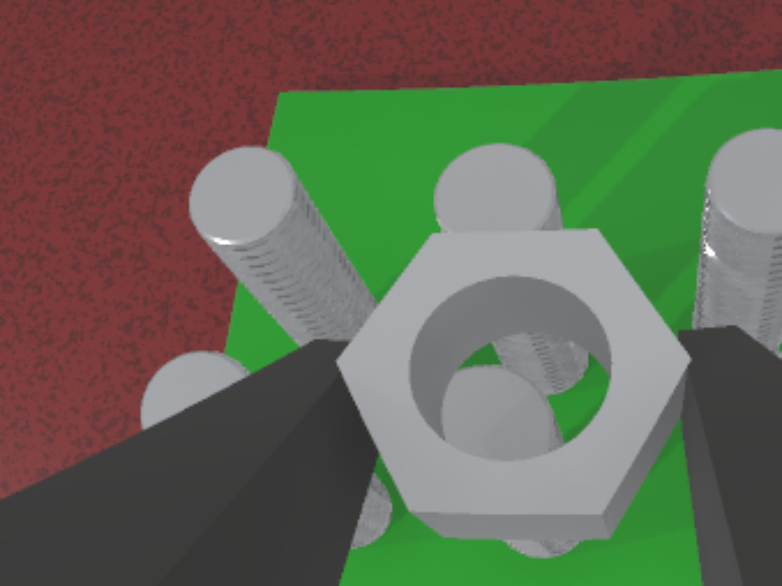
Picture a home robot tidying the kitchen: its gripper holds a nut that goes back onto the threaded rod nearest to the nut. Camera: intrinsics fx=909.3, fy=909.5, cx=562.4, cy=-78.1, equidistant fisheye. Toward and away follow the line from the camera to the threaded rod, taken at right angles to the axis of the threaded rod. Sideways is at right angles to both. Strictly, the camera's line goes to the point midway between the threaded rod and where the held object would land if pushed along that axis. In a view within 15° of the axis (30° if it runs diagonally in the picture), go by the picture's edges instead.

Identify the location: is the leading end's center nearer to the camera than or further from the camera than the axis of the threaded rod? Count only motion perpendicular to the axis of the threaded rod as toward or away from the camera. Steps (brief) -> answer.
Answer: Leading end at (528, 411), threaded rod at (482, 427)
Gap along the axis ≈ 12.5 mm
Pushed straight on, it lands at (542, 441)
Its miss has a component of 39.6 px nearer to the camera
Scale that way ≈ 8.67 px/mm
Offset = 39.6 / 8.67 = 4.6 mm
Answer: Nearer
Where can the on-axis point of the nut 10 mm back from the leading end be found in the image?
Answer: (514, 379)
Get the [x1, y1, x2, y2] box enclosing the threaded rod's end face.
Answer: [417, 367, 549, 490]
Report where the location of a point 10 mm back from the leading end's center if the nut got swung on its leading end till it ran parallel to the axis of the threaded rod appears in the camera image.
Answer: (514, 381)
